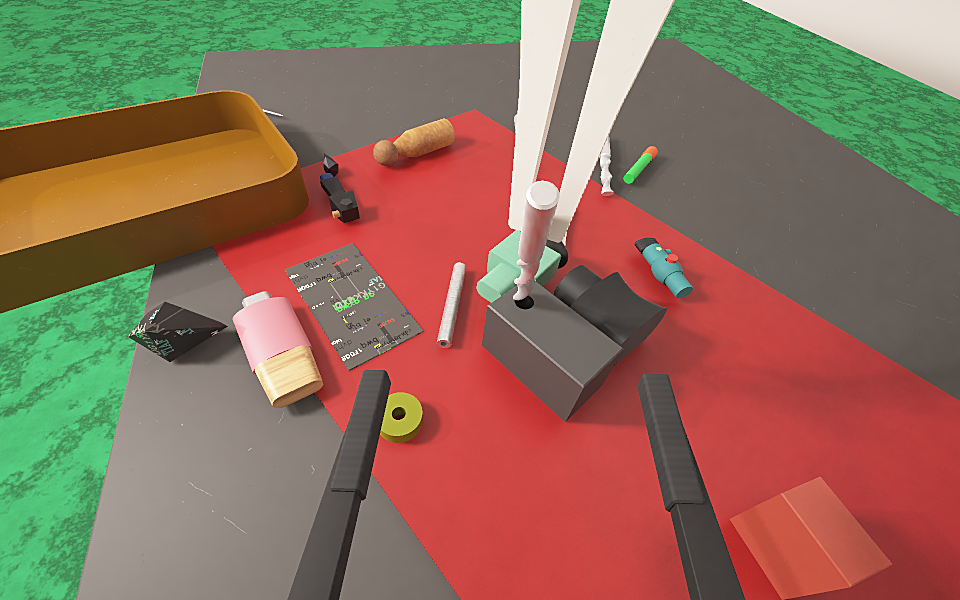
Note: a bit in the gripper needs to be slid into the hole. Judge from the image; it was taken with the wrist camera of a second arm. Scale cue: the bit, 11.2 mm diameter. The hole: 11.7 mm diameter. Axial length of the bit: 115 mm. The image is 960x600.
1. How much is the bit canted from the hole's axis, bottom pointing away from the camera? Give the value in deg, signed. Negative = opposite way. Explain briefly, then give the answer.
If it were straight, the bit would be seen about 43° from end-on
It's seen about 18° from end-on
Its tail end leans 43 - 18 = 25° closer to the camera, so its bottom points farther from the camera
Answer: 25

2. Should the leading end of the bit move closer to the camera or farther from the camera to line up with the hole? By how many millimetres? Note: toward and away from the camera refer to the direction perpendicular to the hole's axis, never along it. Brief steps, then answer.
Bottom at [521, 295], hole at [524, 301]
Gap along the axis ≈ 1.7 mm
Pushed straight in, it lands at [520, 296]
Its miss has a component of 4.0 px farther from the camera
Scale that way ≈ 1.25 px/mm
Offset = 4.0 / 1.25 = 3.2 mm
Answer: closer, 3.2 mm

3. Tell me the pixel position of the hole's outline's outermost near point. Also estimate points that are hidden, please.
[522, 309]

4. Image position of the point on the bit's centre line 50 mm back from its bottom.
[528, 264]

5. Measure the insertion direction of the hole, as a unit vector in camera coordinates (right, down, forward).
[-0.08, 0.65, 0.76]

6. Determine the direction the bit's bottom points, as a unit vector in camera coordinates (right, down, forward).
[0.03, 0.29, 0.96]
